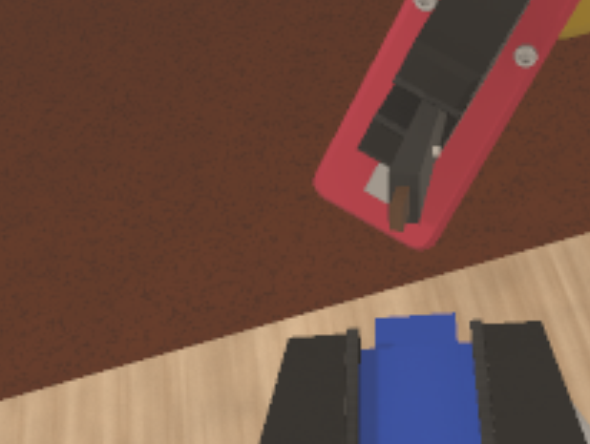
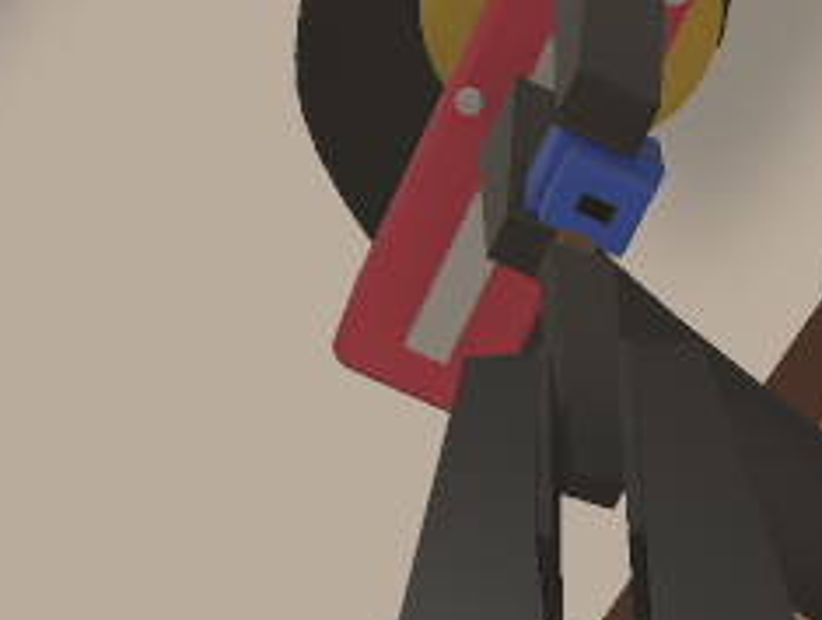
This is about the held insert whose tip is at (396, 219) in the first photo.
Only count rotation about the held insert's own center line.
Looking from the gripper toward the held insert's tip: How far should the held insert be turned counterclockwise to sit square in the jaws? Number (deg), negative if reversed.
+25.9
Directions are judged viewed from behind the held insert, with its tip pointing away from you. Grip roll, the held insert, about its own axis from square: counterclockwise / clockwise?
clockwise
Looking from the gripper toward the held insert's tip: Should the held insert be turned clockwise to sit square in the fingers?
no
